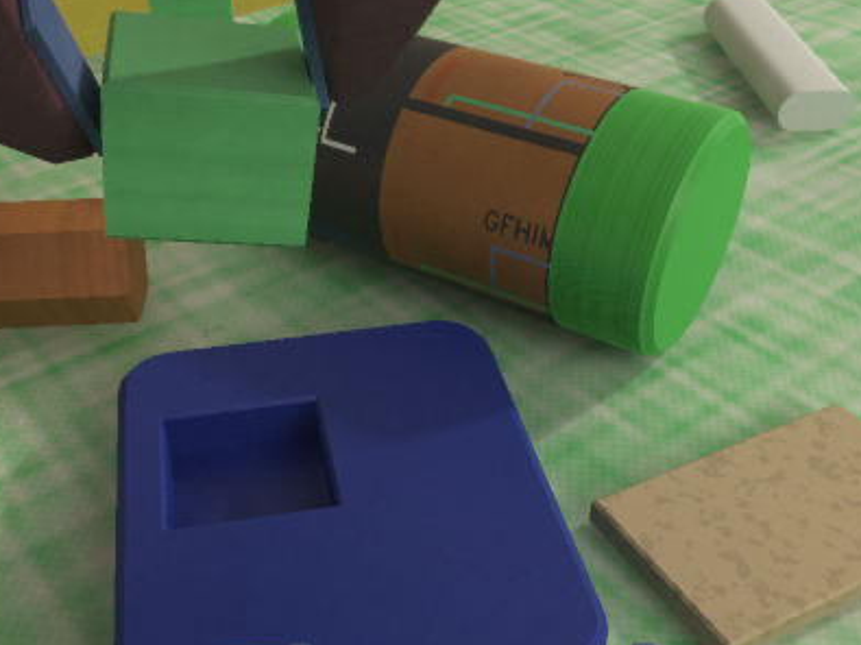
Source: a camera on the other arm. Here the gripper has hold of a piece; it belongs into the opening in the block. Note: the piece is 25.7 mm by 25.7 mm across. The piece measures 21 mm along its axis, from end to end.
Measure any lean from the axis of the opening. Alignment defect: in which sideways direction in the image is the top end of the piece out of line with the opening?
Right
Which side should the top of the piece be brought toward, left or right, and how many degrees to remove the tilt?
Left, 9.7°
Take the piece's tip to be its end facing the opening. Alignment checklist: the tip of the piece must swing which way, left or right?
right
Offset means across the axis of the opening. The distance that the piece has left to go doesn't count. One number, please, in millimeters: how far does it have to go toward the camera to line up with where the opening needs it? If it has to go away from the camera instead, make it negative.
+3.2 mm
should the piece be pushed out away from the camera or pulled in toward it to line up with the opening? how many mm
pulled in toward the camera, 3.2 mm
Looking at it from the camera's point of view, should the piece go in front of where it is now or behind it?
front
